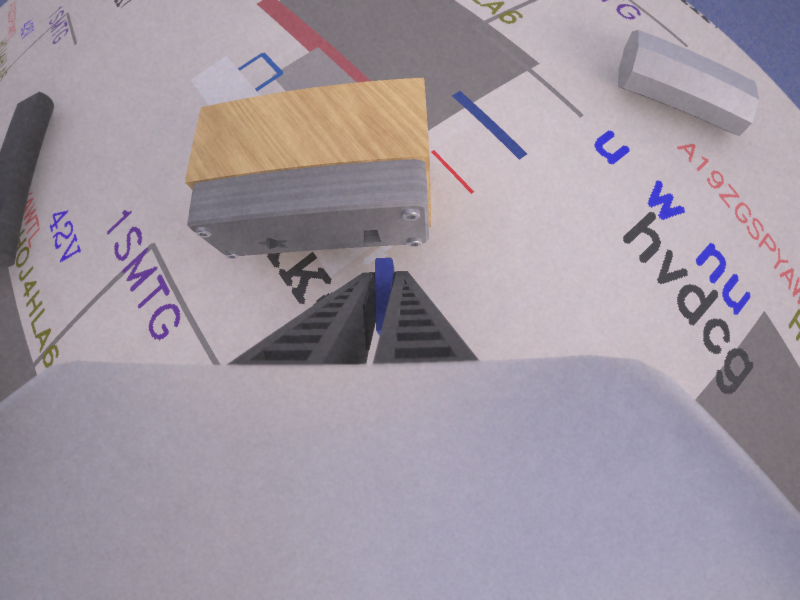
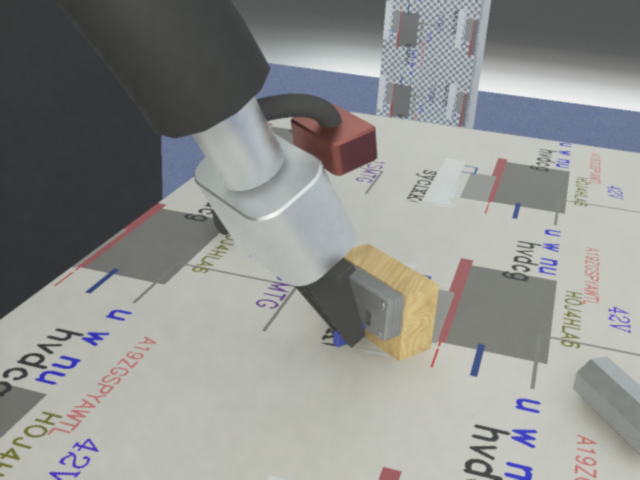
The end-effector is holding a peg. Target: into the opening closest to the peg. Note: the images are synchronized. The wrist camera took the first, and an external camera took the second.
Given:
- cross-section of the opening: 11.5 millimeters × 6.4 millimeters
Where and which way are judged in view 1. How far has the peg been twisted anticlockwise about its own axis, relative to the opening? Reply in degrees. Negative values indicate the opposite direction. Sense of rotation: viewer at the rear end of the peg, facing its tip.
-1.4

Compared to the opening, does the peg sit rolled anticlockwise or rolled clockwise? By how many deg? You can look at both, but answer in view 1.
Clockwise, 1.4°

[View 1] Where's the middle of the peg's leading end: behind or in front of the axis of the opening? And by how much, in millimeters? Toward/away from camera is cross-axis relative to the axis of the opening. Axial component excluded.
Behind, 5 mm

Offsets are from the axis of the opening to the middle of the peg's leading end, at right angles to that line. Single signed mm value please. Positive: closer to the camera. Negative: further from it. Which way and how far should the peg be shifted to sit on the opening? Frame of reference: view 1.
5

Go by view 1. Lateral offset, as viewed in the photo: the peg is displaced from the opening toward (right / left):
Right

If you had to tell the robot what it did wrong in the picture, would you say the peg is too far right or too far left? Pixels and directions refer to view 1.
I'd say it's too far right.
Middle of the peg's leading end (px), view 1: [384, 262]
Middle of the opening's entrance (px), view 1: [370, 236]
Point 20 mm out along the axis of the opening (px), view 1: [371, 291]
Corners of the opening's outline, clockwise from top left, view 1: [358, 231], [377, 229], [381, 241], [364, 242]
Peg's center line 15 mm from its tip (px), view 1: [385, 303]
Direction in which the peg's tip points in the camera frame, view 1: [-0.03, -0.97, 0.23]
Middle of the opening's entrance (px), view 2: [367, 317]
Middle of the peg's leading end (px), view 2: [362, 329]
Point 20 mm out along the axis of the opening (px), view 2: [347, 324]
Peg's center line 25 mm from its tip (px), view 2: [336, 338]
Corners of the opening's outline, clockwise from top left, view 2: [365, 309], [371, 313], [369, 326], [364, 322]
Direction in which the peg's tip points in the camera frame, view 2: [0.80, -0.21, 0.56]
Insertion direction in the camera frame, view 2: [0.80, -0.21, 0.56]
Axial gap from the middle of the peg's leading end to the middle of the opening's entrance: 8 mm
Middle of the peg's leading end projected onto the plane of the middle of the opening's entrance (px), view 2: [371, 326]
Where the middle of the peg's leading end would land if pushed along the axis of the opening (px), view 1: [384, 241]
